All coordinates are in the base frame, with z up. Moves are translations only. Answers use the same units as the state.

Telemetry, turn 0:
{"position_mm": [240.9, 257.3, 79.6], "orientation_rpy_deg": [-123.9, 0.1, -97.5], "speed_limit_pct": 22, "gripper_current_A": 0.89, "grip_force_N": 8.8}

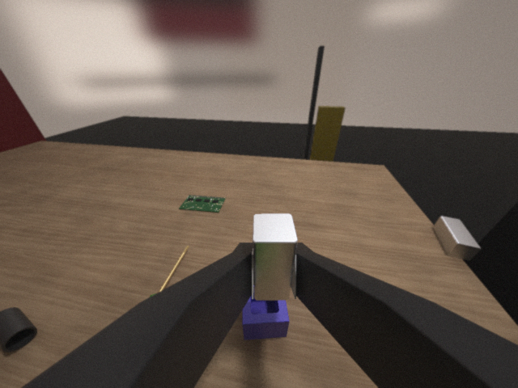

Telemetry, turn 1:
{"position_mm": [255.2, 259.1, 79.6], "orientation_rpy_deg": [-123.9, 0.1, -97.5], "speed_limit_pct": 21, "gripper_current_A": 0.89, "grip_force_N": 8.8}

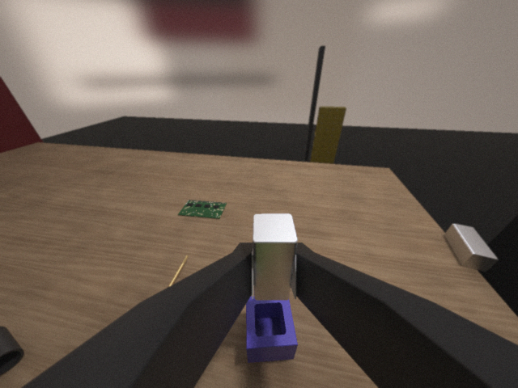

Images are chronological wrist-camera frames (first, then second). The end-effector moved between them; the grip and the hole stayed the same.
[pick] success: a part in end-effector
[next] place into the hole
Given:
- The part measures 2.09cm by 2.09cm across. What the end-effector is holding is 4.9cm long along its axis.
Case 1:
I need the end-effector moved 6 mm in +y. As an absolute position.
[255.2, 265.1, 79.6]

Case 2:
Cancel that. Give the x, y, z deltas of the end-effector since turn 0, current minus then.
[14.3, 1.8, 0.0]
